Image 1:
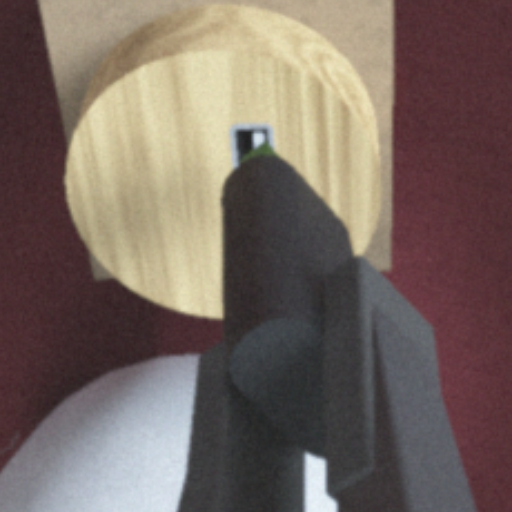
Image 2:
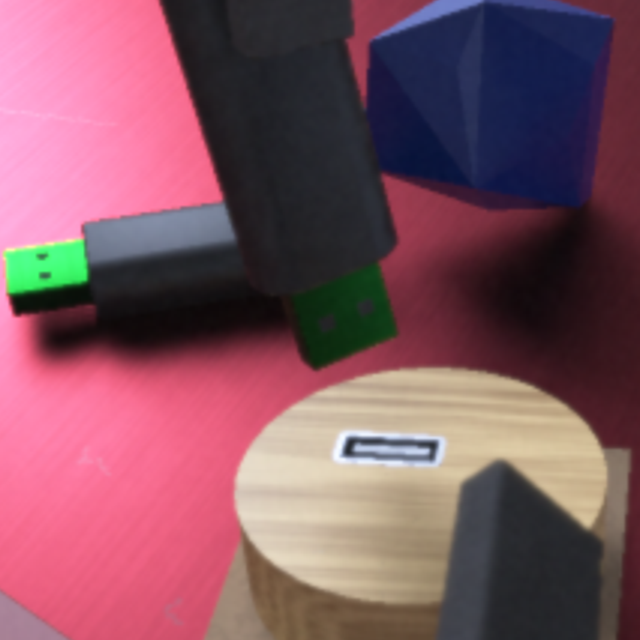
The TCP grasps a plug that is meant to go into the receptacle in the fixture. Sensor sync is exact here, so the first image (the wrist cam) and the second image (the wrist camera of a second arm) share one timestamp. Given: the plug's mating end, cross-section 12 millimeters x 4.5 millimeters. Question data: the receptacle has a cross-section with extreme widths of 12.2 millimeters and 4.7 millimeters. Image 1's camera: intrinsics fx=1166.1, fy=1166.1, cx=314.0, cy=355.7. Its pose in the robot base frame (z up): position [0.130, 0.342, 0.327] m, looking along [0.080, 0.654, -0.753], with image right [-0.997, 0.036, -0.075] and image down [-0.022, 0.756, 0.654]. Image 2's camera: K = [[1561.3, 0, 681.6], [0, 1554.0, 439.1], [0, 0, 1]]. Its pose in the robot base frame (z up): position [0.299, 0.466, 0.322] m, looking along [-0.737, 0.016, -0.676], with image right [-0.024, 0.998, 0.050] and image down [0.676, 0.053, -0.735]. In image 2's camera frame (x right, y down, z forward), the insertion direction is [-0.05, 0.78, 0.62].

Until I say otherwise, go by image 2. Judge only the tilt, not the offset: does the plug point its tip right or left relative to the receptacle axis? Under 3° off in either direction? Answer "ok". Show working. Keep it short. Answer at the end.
Tip at [350, 348]
30 mm back along its center line: [286, 126]
If it were straight, that would be at [329, 134]
The difference has a component of 43.3 px left
At about 8.92 px/mm, that's 43.3 / 8.92 = 4.9 mm
Its tail end leans asin(4.9 / 30) = 9° that way, so its tip points right
=> Right

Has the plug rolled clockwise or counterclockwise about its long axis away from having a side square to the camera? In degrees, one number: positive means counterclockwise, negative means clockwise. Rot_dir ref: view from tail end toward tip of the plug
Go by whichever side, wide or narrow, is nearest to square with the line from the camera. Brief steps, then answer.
Across its tip, its midline runs from [307, 367] to [392, 330]
Square to the camera, that would run from [303, 361] to [397, 336]
So it's rolled about 18° counterclockwise
=> +18

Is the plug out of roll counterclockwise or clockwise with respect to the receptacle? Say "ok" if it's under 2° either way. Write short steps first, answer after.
Across its tip, its midline runs from [307, 367] to [392, 330]
Matched to the receptacle, that would run from [304, 353] to [396, 343]
So it's rolled about 37° counterclockwise
=> Counterclockwise

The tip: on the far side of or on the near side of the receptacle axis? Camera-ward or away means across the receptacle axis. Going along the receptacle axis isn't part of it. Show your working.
Image 2: tip at [350, 348], receptacle at [390, 449]
Image 1: tip at [281, 182], receptacle at [254, 165]
Let g be the gap along the axis, d the offset away from image 2's camera, and s the offset to the right in image 2
s ≈ -3.8 mm
In image 2 it looks 13.1 mm out along the axis: 0.78 g + 0.62 d + 0.01 s = 13.1
In image 1 it looks 3.8 mm across the axis (right is positive): 0.94 d + 0.35 s = 3.8
Solving: g = 12.5 mm, d = 5.5 mm
=> Far side

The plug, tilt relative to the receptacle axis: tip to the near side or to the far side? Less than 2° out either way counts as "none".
Near side

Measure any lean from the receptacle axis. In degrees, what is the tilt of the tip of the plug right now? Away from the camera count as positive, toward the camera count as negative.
-7°
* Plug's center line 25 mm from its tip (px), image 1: [292, 262]
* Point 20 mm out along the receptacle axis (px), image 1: [248, 246]
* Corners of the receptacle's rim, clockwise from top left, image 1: [234, 128], [267, 127], [273, 200], [241, 201]
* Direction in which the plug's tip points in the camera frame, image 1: [-0.07, -0.50, 0.86]
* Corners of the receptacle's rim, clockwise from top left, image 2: [346, 435], [440, 440], [434, 463], [339, 458]
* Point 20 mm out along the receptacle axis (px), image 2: [379, 320]
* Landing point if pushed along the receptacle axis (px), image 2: [358, 425]
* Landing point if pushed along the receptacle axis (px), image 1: [283, 134]
